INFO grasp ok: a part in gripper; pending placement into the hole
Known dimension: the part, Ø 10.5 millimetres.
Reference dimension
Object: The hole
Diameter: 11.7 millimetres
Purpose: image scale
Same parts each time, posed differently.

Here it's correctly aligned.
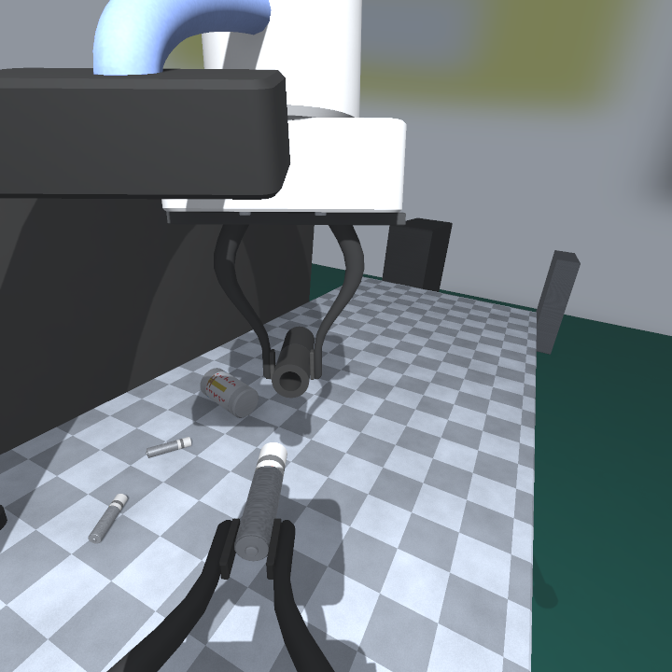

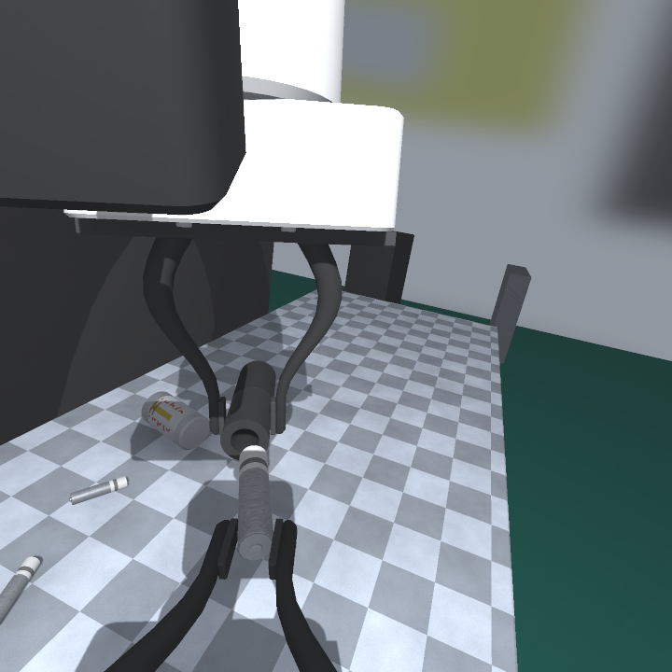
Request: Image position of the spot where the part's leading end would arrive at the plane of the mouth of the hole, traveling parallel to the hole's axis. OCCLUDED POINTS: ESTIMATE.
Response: (255, 440)

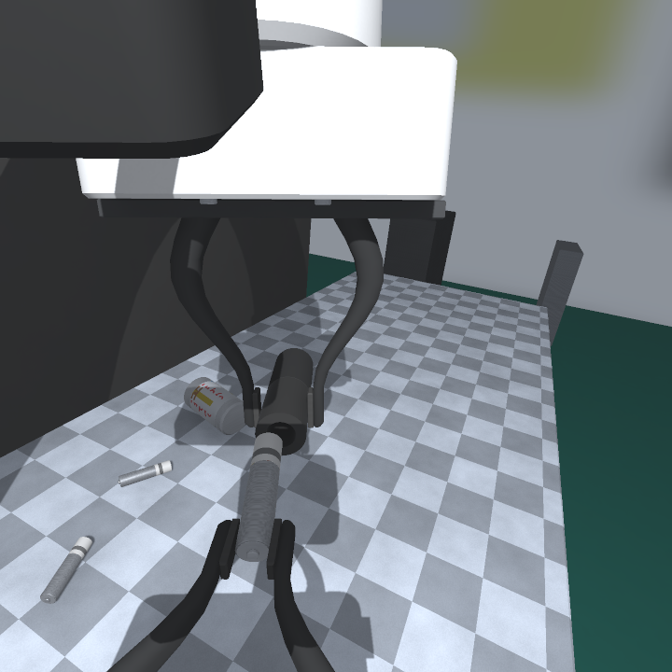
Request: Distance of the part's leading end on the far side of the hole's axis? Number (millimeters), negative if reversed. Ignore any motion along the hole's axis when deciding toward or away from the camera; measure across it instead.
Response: 2.9
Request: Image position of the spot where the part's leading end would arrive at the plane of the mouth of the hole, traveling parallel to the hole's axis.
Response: (269, 438)

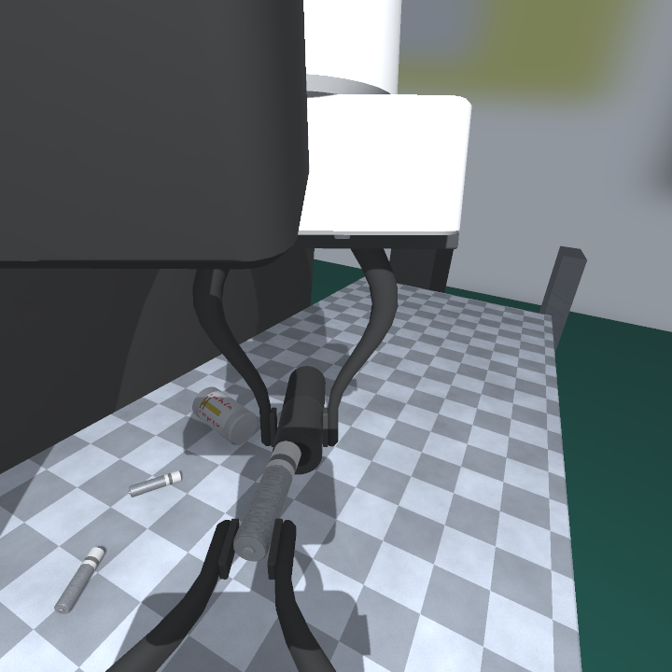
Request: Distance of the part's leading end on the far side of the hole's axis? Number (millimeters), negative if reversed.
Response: -3.3
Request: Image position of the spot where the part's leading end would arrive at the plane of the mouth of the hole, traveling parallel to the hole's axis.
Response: (288, 446)

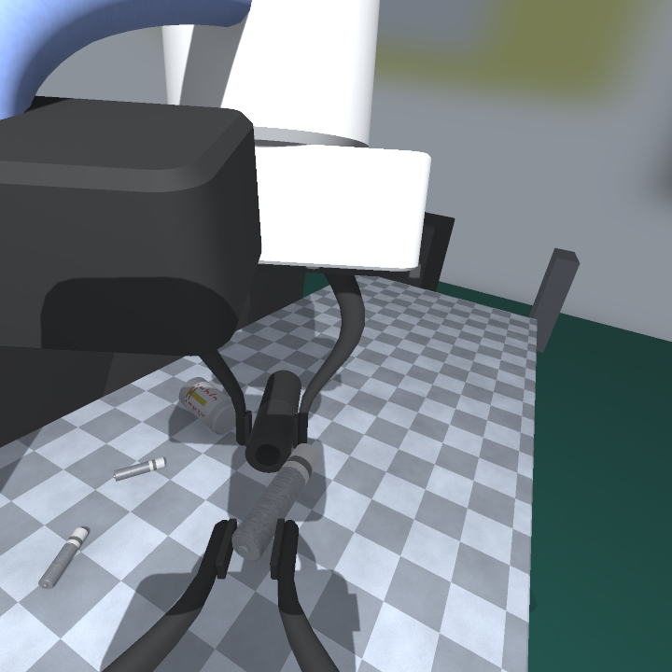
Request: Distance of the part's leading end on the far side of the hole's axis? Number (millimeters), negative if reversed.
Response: -18.2
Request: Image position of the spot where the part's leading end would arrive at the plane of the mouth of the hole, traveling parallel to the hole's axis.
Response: (310, 427)

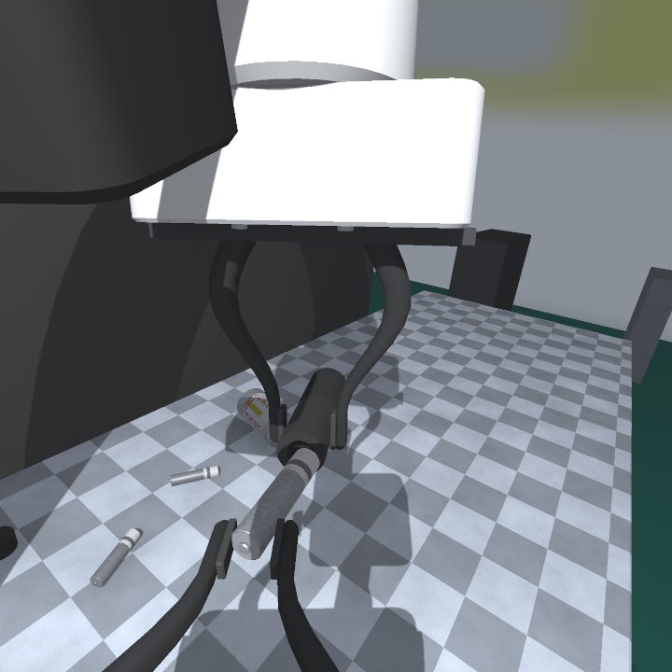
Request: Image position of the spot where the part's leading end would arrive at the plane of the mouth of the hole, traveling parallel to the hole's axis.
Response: (308, 456)

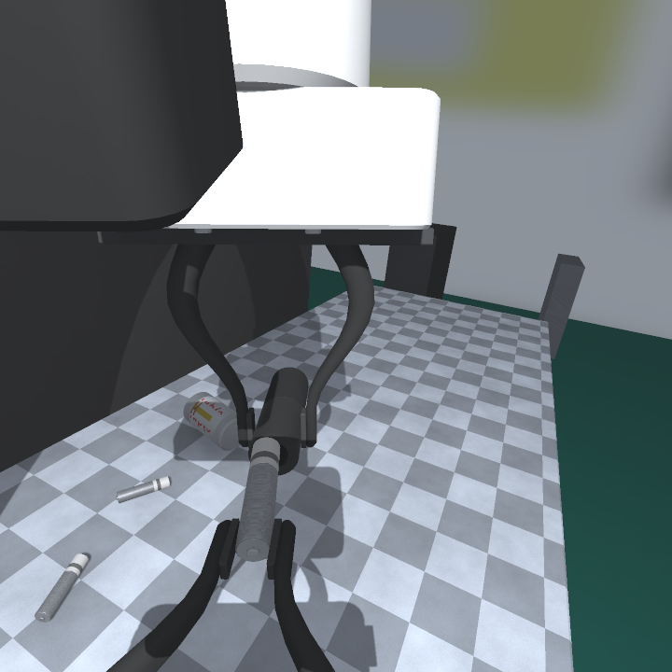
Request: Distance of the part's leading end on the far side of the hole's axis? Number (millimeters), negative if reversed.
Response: -3.4
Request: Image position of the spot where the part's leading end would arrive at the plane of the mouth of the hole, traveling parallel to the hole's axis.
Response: (266, 446)

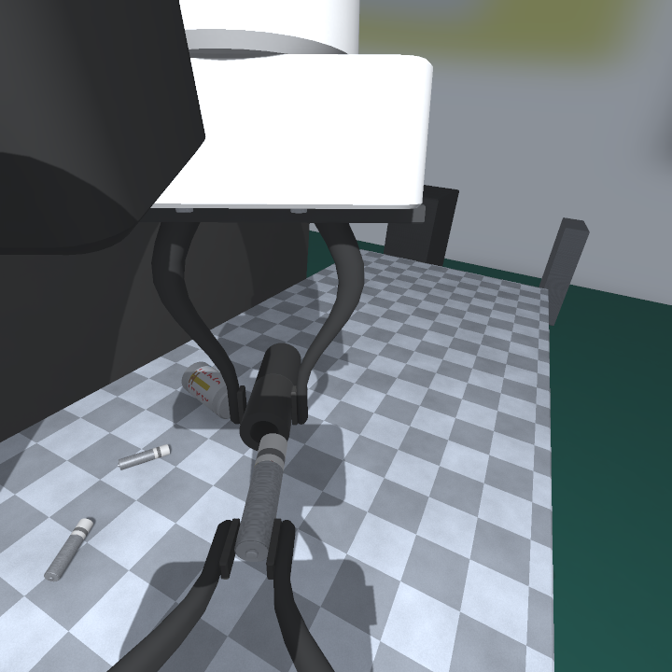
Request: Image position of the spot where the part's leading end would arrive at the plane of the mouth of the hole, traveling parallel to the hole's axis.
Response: (276, 433)
